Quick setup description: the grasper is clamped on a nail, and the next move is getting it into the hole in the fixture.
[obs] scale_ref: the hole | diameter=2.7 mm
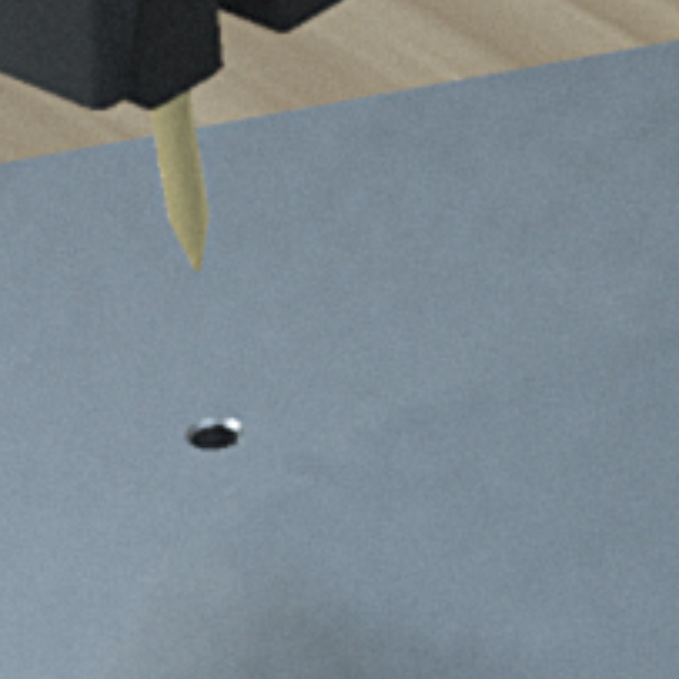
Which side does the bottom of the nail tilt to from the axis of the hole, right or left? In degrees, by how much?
right, 2°
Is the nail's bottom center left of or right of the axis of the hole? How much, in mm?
right, 0.1 mm
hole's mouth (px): (214, 433)
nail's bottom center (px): (197, 270)
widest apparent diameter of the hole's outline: 48 px
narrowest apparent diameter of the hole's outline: 26 px
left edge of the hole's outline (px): (190, 436)
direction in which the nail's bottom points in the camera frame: [0.04, 0.81, 0.59]
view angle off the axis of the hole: 57°
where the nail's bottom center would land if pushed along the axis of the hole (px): (216, 434)
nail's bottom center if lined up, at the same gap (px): (196, 269)
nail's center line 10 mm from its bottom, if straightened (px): (179, 108)
